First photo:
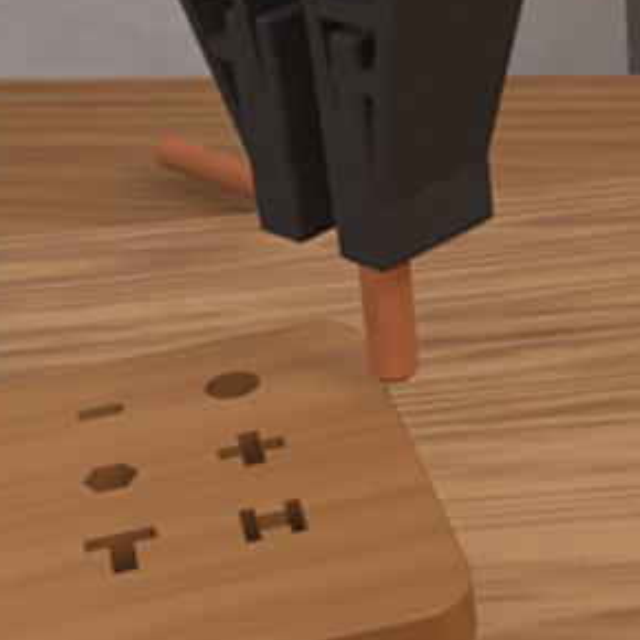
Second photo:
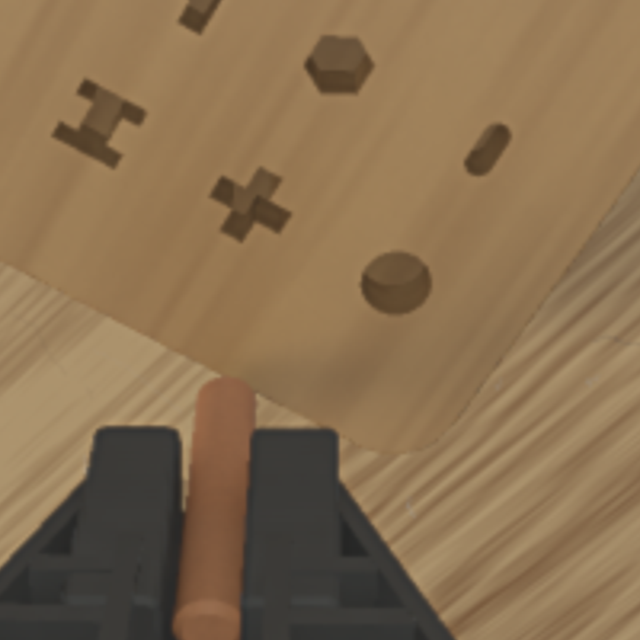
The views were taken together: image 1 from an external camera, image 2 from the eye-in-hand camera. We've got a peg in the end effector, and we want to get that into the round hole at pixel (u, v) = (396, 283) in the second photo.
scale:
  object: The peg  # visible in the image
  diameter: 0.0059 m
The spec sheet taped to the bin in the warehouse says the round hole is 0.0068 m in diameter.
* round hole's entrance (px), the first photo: (232, 385)
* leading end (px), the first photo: (394, 374)
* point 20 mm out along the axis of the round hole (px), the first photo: (203, 231)
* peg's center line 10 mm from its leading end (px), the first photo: (387, 295)
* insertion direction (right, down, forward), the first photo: [0.11, 0.83, 0.54]
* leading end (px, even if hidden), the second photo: (226, 397)
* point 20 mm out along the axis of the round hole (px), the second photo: (406, 389)
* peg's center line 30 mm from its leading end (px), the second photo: (212, 591)
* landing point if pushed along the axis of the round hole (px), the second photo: (227, 391)
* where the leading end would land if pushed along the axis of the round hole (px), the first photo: (395, 383)

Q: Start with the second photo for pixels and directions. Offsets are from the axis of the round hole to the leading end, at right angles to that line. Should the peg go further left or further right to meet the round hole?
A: right

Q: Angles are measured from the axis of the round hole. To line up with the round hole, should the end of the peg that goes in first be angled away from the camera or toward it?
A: away

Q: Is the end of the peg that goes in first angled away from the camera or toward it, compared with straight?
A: toward

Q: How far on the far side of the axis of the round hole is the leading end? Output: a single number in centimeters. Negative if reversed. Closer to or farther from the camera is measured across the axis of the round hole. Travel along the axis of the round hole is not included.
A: 1.18
